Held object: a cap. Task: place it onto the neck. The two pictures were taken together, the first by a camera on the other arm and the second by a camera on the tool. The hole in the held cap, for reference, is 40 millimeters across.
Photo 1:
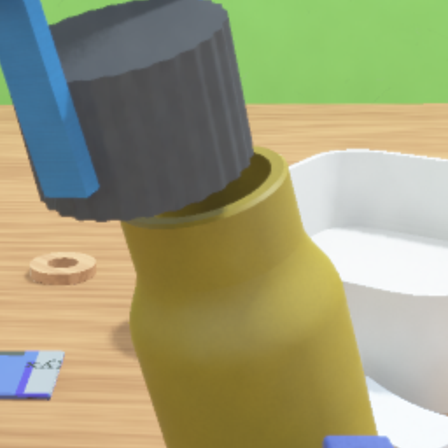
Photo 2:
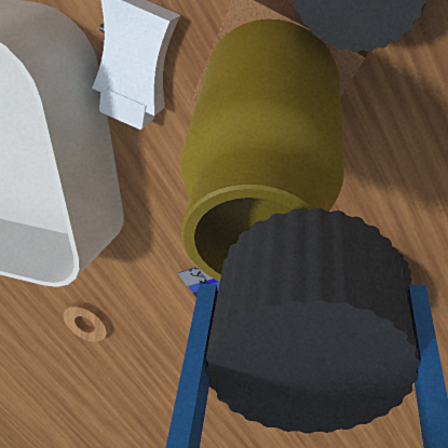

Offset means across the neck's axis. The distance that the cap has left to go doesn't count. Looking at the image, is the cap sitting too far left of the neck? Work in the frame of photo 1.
Yes

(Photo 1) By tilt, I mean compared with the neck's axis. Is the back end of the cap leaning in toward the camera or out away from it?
toward

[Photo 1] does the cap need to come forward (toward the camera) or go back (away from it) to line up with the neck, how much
back, 11 mm

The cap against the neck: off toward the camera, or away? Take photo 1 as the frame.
toward the camera

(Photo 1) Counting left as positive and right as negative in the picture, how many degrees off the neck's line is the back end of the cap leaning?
-3°

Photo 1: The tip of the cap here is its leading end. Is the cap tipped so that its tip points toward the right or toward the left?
Its tip points toward the left.
